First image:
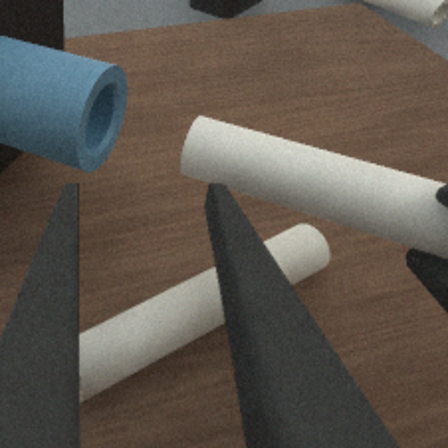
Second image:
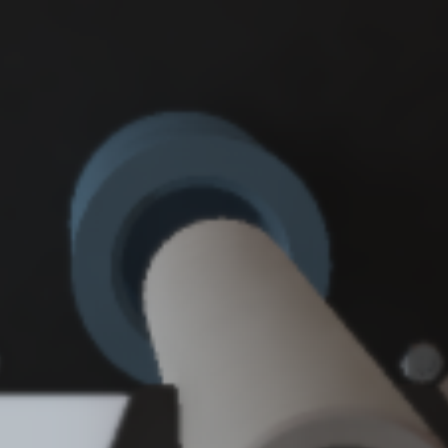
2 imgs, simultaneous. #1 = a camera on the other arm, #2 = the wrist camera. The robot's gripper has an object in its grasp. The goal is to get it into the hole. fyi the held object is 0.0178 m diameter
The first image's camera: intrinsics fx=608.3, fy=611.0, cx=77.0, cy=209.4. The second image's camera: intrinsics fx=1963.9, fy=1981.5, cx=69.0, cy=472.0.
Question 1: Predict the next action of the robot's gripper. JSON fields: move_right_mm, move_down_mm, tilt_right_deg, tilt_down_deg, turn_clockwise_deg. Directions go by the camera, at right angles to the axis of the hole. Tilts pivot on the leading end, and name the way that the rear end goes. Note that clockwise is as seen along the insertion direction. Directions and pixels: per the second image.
{"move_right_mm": -0.3, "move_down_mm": 0.7, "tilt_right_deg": 0, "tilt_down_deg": 0, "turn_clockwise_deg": 0}

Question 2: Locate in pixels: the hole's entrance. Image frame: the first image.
(103, 119)

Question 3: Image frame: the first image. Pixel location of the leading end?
(191, 145)

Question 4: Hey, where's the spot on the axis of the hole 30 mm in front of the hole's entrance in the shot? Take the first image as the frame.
(194, 146)

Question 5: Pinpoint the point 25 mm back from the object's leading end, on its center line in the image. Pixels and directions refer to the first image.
(275, 170)

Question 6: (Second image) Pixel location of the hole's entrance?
(200, 267)

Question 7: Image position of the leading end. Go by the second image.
(219, 295)

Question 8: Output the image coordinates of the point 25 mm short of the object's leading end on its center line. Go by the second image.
(238, 333)

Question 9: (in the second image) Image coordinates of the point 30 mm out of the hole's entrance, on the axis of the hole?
(218, 303)

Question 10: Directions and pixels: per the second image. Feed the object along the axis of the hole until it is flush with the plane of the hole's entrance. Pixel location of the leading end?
(203, 261)

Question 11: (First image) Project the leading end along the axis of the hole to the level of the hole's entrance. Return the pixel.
(104, 119)
